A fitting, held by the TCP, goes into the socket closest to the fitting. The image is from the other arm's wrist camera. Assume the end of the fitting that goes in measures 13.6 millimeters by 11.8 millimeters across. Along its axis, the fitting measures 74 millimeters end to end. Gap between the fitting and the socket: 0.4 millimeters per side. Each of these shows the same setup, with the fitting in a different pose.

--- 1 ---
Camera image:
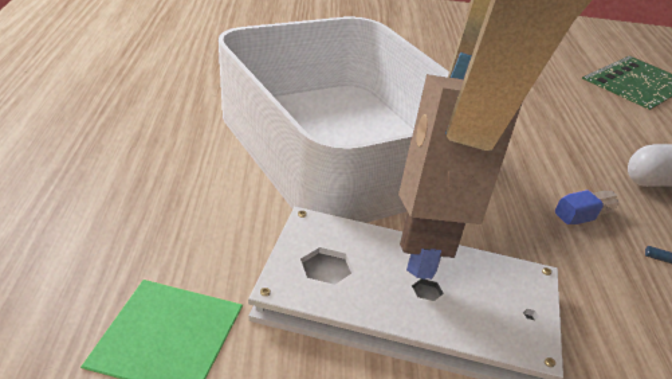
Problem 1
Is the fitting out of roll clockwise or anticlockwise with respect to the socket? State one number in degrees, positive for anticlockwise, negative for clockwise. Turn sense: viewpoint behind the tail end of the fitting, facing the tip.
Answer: 18
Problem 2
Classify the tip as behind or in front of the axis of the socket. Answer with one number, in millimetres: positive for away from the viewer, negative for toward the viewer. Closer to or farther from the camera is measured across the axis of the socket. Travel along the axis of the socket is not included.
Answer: 0.2

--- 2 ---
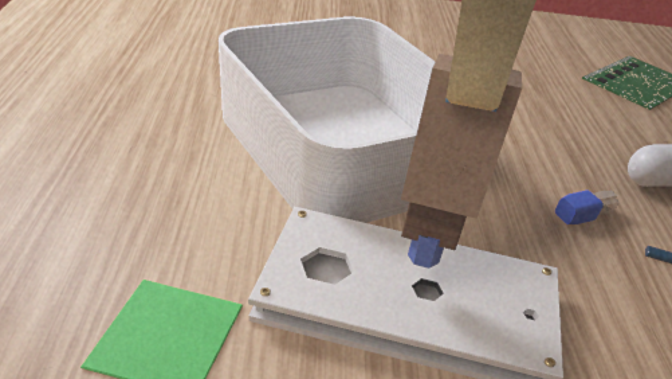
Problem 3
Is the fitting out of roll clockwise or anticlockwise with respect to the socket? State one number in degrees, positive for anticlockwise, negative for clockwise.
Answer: -2

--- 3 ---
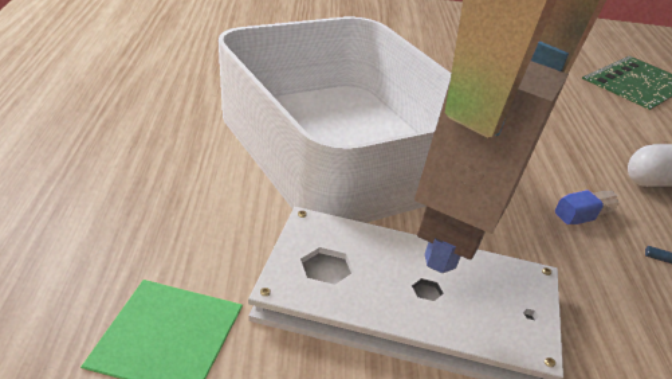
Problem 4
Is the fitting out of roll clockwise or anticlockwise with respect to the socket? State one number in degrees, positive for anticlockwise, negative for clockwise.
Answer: -15
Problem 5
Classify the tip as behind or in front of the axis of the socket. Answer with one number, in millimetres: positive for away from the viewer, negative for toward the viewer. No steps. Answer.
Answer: -10.4

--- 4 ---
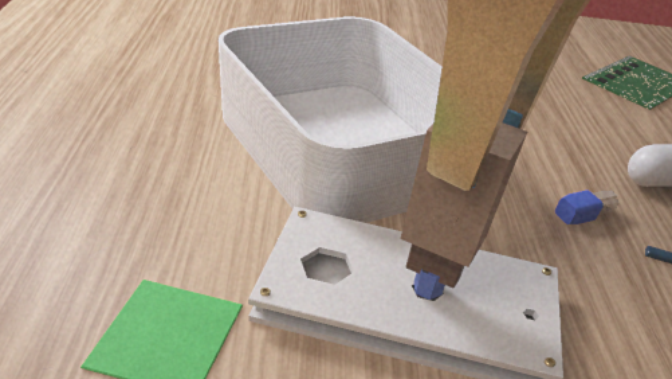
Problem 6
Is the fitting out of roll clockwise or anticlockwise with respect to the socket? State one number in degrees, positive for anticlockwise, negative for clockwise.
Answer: -15

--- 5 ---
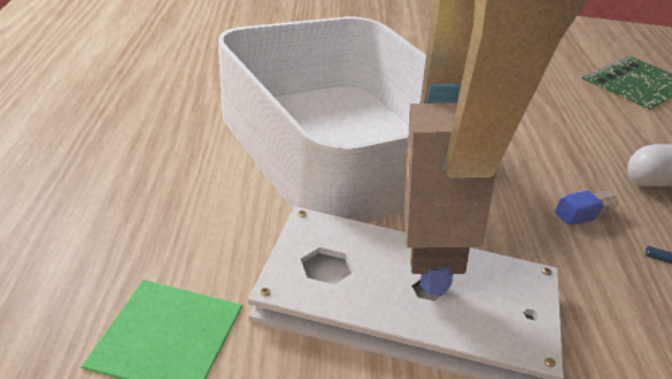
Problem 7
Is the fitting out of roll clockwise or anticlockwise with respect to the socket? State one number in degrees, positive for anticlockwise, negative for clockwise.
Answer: 11

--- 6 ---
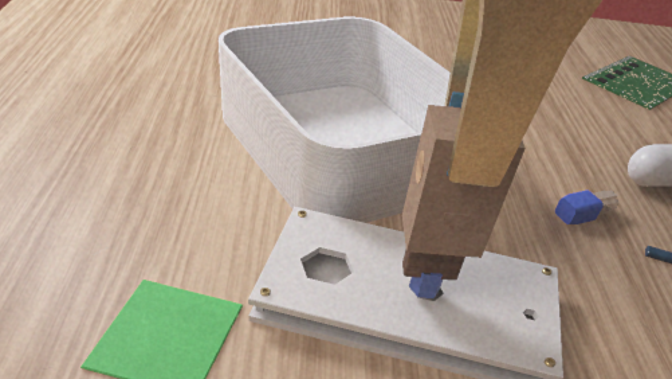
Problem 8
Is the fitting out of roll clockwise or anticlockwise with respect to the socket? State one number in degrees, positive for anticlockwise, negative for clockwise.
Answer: 13
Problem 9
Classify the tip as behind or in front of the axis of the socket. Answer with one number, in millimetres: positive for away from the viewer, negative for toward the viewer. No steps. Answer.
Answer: -4.1

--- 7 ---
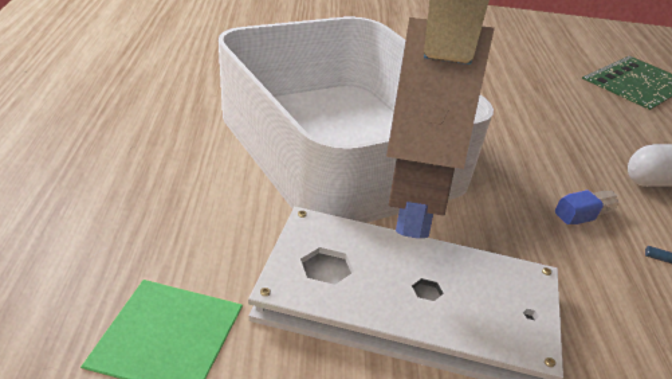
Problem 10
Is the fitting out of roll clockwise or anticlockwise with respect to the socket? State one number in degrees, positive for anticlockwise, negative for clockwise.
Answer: -2
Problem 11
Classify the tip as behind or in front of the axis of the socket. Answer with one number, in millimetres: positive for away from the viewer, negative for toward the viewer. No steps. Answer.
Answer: 0.4

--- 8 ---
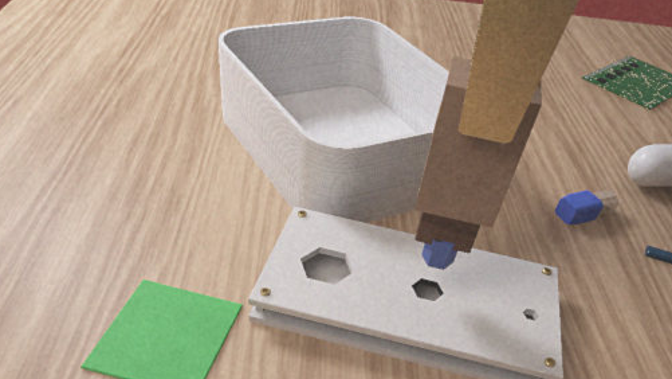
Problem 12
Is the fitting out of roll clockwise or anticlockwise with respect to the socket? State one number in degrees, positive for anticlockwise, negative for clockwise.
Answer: 0
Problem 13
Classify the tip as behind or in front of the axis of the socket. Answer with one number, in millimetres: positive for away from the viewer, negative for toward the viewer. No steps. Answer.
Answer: 0.0
